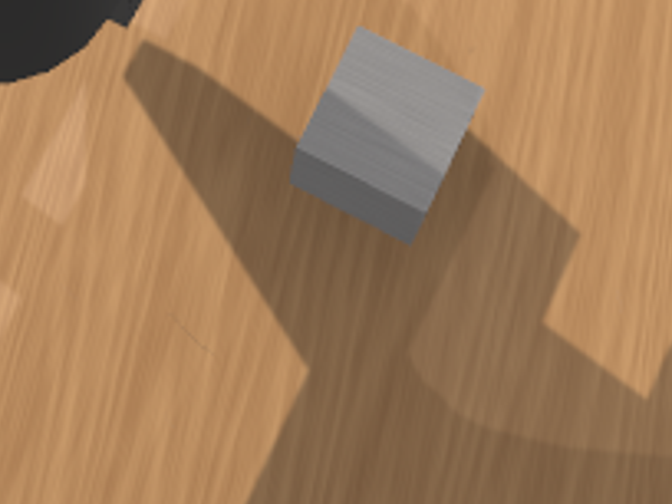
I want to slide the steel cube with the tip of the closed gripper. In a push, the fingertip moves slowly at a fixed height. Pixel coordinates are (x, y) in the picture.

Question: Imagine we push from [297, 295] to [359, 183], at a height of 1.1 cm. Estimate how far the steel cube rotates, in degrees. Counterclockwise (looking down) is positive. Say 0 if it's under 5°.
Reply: 0
